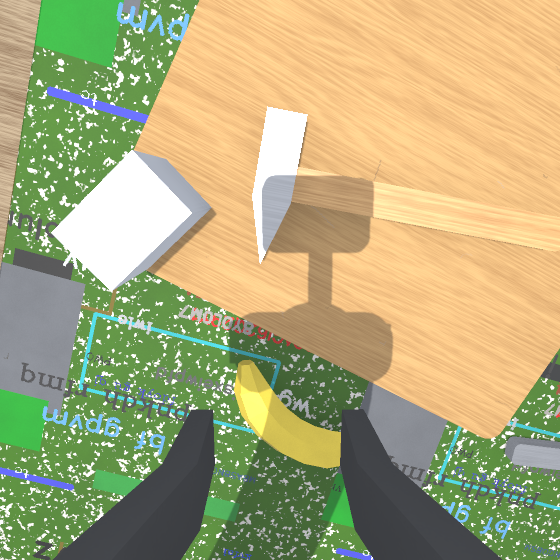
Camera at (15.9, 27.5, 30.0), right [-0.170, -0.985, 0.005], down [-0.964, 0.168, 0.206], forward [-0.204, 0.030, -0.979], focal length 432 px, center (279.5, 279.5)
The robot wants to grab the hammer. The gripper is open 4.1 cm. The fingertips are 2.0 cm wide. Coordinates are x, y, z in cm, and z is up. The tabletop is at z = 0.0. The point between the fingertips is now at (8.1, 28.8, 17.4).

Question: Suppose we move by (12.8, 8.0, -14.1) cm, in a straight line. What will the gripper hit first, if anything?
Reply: The block

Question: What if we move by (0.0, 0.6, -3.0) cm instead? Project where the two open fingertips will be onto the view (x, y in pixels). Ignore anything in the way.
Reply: (209, 397) and (314, 397)
